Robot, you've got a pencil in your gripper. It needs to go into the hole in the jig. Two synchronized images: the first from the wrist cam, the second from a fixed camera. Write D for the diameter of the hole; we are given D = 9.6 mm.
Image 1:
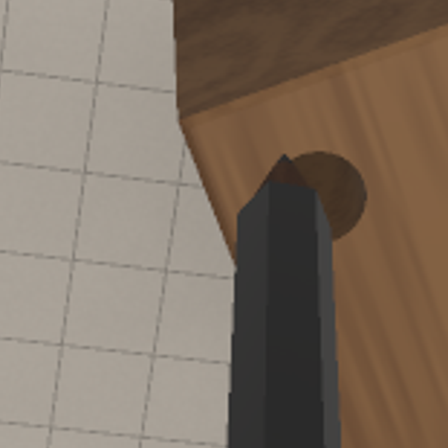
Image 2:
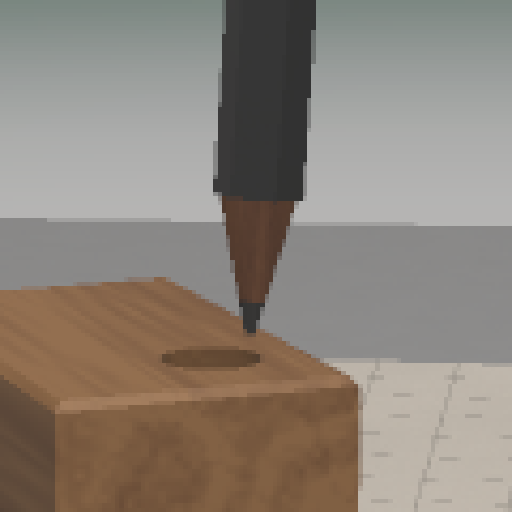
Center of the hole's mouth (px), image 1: (317, 198)
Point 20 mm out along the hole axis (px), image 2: (210, 149)

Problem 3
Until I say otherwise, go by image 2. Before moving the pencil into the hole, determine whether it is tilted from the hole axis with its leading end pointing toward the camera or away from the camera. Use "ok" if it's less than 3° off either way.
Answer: Toward

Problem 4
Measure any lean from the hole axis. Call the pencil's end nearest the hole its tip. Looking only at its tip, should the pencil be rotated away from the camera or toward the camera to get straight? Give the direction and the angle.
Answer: Away from the camera, 4°
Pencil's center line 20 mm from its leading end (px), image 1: (284, 259)
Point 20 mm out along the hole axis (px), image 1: (336, 284)

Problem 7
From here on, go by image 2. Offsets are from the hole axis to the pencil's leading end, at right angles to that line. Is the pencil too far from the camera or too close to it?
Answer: Too close to the camera, by 5.3 mm.
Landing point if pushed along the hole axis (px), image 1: (282, 145)
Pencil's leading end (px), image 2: (250, 334)

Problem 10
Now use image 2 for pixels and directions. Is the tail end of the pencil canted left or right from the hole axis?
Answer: Right

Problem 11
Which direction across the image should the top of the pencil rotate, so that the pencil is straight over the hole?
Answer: Left
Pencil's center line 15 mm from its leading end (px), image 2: (259, 173)
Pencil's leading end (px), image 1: (284, 158)
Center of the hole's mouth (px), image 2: (211, 358)
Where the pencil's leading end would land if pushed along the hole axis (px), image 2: (250, 371)
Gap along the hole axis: 3.5 mm

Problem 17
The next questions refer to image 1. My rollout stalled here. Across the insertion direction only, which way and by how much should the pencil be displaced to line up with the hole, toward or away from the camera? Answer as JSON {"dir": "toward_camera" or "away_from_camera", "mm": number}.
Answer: {"dir": "away_from_camera", "mm": 6.0}
